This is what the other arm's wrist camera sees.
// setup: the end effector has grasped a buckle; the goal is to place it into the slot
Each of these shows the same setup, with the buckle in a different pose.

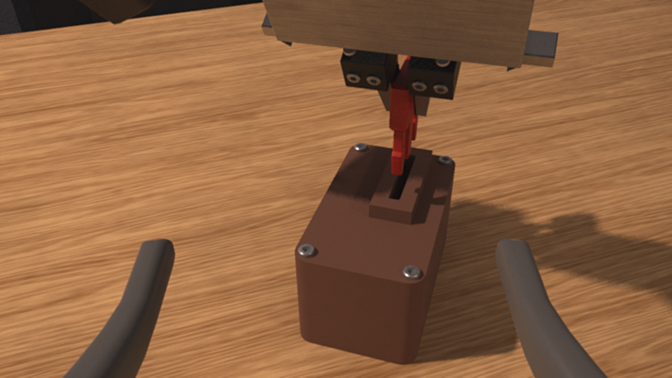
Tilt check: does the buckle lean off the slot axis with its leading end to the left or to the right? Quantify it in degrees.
0.0°
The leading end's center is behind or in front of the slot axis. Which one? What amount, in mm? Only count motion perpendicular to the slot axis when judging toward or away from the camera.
0.0 mm
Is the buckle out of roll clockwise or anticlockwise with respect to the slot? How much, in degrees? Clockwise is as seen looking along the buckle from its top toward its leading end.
0.0°
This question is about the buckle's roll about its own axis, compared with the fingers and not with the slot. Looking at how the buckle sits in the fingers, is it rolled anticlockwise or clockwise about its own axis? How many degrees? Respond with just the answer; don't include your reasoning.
0.0°
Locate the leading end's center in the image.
[404, 154]
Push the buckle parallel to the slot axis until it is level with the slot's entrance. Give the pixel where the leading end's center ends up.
[402, 175]
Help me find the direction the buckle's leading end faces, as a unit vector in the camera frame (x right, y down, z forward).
[0.01, 0.81, 0.59]

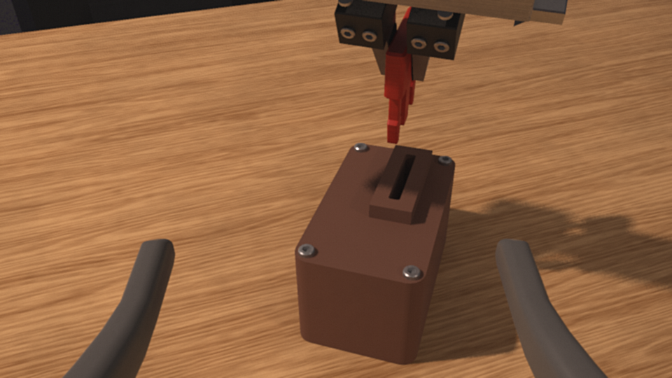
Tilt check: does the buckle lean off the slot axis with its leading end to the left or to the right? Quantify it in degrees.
Left, 0.3°
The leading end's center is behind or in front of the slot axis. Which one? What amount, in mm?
In front, 2.1 mm
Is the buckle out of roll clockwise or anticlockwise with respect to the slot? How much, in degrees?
0.0°
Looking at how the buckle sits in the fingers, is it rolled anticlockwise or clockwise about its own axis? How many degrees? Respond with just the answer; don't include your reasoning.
Anticlockwise, 0.2°
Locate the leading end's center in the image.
[400, 120]
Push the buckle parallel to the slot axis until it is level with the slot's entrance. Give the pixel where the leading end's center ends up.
[397, 178]
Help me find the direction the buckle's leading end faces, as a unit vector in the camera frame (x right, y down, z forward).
[0.02, 0.74, 0.67]

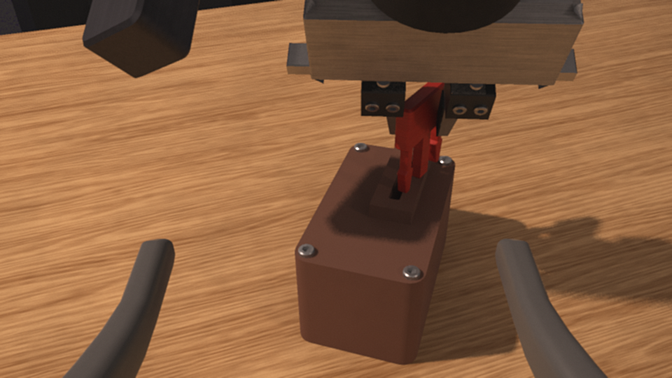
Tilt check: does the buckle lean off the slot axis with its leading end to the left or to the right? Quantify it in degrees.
0.0°
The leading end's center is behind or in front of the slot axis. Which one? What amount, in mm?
Behind, 2.2 mm
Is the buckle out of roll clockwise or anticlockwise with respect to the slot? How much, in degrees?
Clockwise, 16.6°
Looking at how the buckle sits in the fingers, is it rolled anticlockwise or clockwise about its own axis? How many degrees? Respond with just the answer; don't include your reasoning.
Clockwise, 29.8°
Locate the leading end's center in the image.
[419, 174]
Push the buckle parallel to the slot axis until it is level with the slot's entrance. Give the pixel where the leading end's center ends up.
[419, 174]
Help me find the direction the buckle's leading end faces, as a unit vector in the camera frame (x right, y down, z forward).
[0.01, 0.81, 0.59]

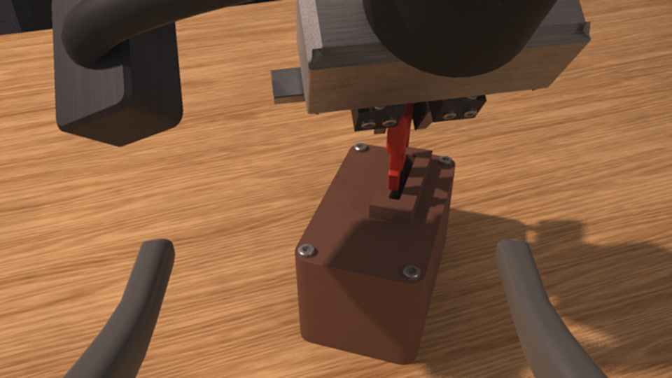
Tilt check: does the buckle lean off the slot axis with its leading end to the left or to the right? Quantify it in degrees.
Left, 0.9°
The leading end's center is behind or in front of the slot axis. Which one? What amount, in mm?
Behind, 1.6 mm
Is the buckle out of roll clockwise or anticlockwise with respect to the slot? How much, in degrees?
Anticlockwise, 3.6°
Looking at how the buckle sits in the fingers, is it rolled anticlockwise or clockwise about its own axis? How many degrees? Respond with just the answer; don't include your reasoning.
Clockwise, 22.9°
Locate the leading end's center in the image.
[398, 165]
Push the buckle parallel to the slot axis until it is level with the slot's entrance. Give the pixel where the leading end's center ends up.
[398, 173]
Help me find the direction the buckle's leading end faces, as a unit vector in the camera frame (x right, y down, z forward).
[0.02, 0.71, 0.71]

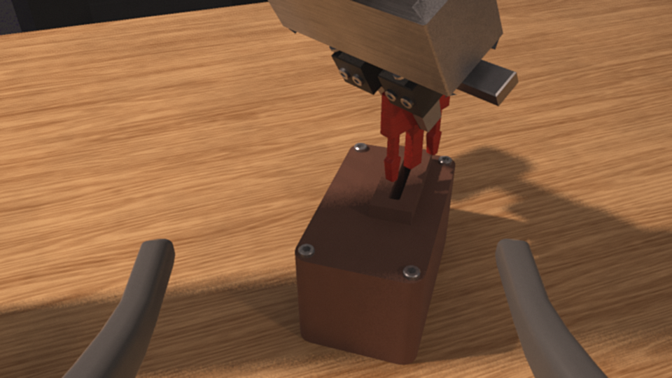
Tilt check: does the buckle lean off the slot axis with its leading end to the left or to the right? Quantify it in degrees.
0.0°
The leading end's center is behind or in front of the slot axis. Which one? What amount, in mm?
In front, 0.6 mm
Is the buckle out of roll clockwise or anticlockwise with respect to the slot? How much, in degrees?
Clockwise, 26.9°
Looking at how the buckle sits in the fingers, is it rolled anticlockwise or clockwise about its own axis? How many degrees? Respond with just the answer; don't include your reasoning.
Anticlockwise, 3.2°
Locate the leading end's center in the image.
[412, 165]
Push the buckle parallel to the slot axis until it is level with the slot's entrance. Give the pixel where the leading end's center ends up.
[411, 177]
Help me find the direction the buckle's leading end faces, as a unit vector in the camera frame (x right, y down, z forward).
[0.01, 0.81, 0.59]

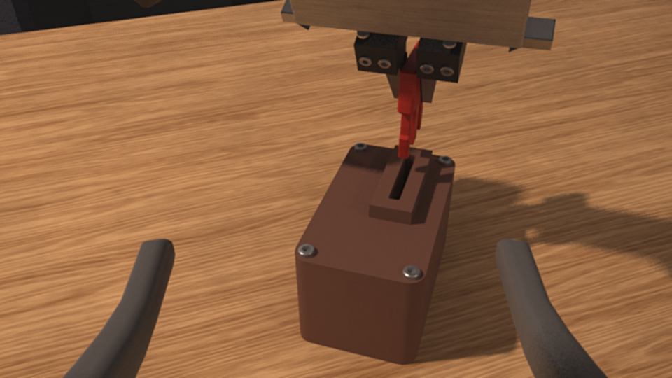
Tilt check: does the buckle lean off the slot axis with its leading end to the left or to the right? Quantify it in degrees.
Left, 0.6°
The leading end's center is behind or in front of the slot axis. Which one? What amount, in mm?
Behind, 17.7 mm
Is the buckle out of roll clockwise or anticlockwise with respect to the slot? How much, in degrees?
0.0°
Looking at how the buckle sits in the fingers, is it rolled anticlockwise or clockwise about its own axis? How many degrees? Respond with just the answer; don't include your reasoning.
0.0°
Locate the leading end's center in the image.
[410, 141]
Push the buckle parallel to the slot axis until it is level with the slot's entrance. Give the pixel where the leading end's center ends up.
[409, 155]
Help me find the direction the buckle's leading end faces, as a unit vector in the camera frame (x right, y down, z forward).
[-0.01, 0.83, 0.55]

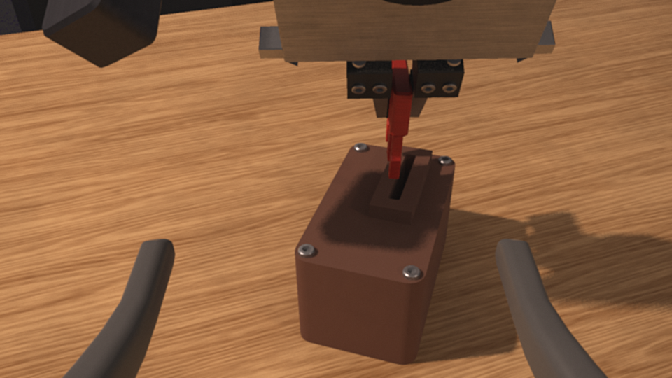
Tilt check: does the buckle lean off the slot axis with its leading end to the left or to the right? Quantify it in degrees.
Left, 2.1°
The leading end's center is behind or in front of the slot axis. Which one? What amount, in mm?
Behind, 1.0 mm
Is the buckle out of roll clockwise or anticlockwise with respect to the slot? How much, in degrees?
Anticlockwise, 16.1°
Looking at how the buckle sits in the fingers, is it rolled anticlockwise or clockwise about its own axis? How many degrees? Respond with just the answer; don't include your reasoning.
0.0°
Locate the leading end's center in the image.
[391, 157]
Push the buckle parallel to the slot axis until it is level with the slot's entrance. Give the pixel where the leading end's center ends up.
[391, 173]
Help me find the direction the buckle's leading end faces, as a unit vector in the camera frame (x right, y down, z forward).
[-0.02, 0.80, 0.60]

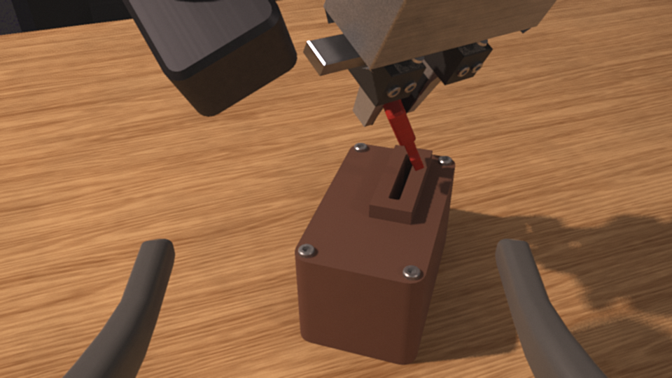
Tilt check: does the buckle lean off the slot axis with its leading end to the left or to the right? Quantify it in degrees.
Right, 17.0°
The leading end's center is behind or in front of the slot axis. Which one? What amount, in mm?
Behind, 10.0 mm
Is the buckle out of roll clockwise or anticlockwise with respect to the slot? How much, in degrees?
Anticlockwise, 26.3°
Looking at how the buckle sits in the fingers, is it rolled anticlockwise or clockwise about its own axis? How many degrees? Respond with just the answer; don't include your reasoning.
Clockwise, 27.3°
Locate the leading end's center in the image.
[409, 143]
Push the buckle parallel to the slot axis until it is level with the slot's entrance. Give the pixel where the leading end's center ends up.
[408, 164]
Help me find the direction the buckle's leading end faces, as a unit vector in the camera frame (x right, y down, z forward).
[0.35, 0.53, 0.77]
